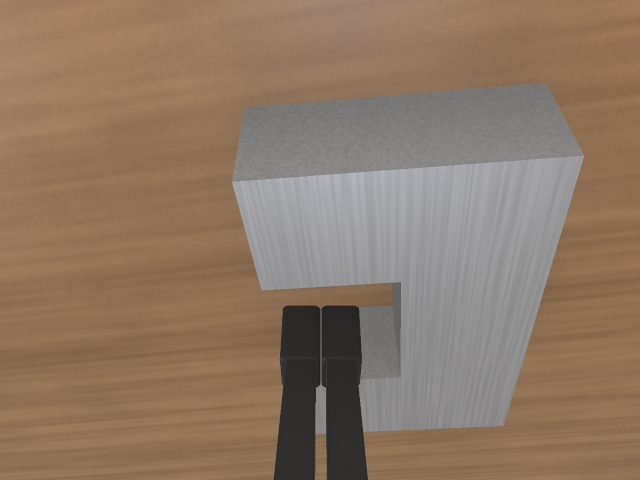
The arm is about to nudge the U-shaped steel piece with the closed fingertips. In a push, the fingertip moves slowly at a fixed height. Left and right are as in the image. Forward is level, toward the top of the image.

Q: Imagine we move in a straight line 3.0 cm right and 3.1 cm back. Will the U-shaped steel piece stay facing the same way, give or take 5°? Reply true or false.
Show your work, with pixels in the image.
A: The push goes from (320, 320) to (428, 387).
In the image, it goes mostly right.
The center of mass is at (412, 294). Projected to the push's height, it's at (414, 312).
The push's line passes below the center of mass.
Pushing right, below the center of mass, turns it counterclockwise.
Answer: false

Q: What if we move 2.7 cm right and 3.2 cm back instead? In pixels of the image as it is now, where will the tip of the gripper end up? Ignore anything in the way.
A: (418, 388)

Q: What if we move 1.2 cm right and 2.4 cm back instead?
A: (363, 373)

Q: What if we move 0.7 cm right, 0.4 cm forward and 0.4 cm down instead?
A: (351, 295)

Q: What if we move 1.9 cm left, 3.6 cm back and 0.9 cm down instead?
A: (255, 366)

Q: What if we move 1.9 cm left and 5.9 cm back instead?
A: (259, 432)
